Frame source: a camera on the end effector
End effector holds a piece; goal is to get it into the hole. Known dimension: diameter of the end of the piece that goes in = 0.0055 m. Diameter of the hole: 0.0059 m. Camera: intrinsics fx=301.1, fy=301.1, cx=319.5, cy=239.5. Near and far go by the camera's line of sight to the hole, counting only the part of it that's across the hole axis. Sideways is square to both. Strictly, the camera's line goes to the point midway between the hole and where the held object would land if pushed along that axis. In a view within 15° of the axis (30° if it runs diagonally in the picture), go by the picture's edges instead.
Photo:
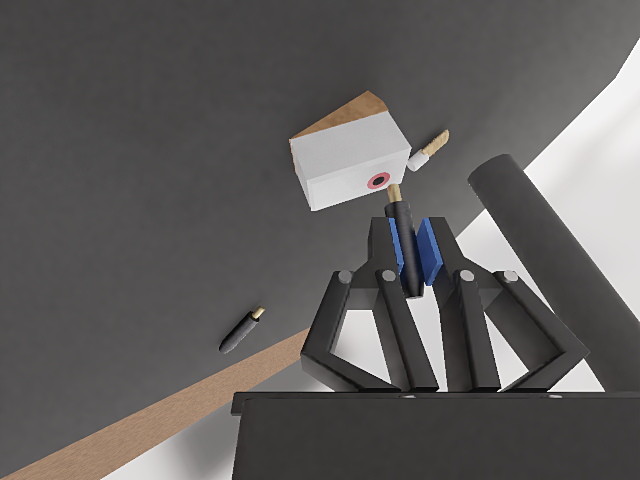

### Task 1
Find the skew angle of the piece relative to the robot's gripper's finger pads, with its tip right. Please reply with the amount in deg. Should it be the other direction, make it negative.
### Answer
-5.2
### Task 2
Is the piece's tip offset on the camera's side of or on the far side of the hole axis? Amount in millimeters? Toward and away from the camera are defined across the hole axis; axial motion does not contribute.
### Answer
5.9 mm to the far side
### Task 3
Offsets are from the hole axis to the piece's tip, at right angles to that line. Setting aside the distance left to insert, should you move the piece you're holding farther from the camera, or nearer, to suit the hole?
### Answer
Nearer
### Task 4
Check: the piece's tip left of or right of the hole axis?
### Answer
Right
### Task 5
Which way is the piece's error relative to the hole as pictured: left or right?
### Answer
Right
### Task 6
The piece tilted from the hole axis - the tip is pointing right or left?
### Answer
Right
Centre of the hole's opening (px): (378, 180)
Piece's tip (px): (392, 185)
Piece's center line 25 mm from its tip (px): (402, 234)
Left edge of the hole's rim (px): (372, 184)
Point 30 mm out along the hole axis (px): (408, 234)
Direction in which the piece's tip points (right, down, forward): [-0.09, -0.94, 0.34]
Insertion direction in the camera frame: [-0.32, -0.84, 0.44]
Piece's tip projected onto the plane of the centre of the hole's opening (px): (390, 181)
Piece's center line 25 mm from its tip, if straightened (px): (417, 228)
